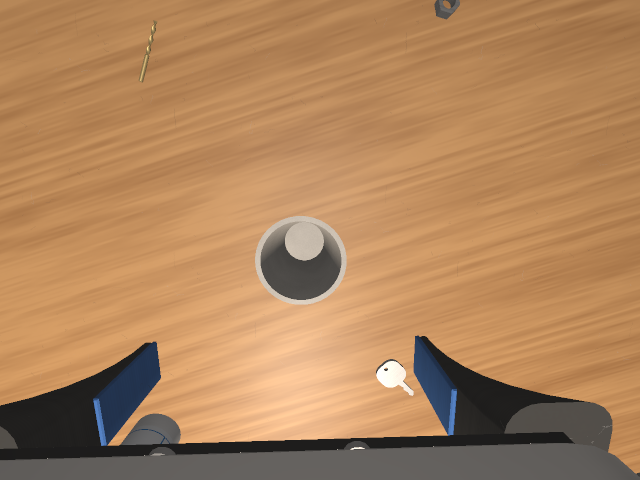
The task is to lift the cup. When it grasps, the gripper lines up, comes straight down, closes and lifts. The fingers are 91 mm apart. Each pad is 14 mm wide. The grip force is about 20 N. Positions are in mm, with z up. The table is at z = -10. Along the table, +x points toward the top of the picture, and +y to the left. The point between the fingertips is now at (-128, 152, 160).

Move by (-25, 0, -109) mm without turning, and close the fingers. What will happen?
It slips out as the fingers close.
